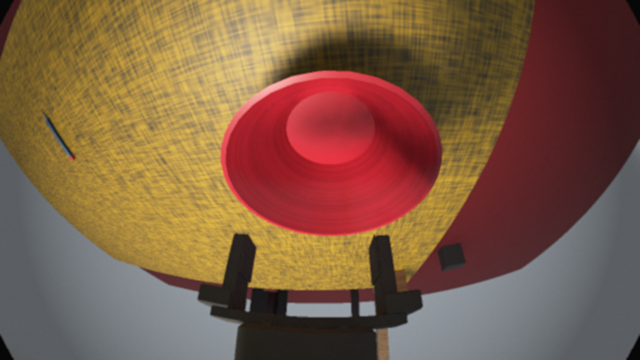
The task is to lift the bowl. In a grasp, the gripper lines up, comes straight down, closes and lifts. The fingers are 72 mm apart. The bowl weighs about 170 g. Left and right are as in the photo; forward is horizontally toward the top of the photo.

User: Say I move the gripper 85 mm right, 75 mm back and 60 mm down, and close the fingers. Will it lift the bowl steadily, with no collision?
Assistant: No.
